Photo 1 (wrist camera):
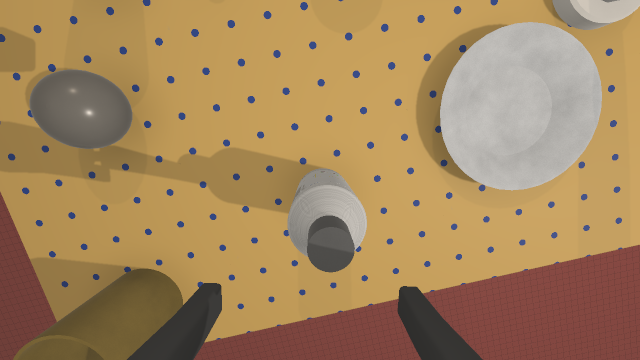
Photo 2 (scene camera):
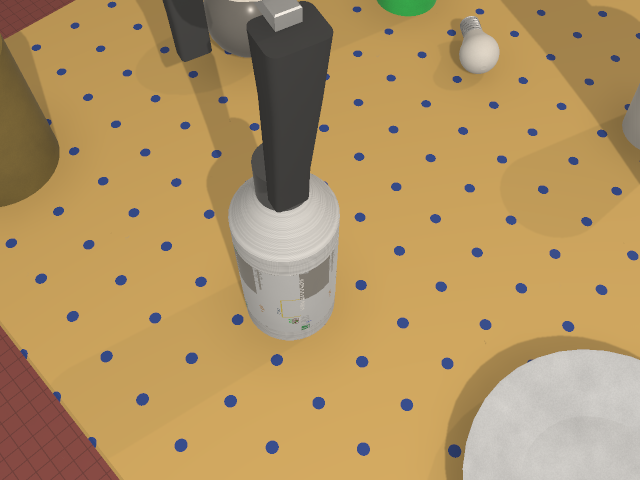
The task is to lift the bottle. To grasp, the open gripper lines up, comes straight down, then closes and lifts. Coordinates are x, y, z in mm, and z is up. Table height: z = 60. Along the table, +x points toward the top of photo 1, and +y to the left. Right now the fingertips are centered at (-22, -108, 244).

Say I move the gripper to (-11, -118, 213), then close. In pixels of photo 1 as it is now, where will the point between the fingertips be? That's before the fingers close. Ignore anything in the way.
(327, 251)

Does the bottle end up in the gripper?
Yes
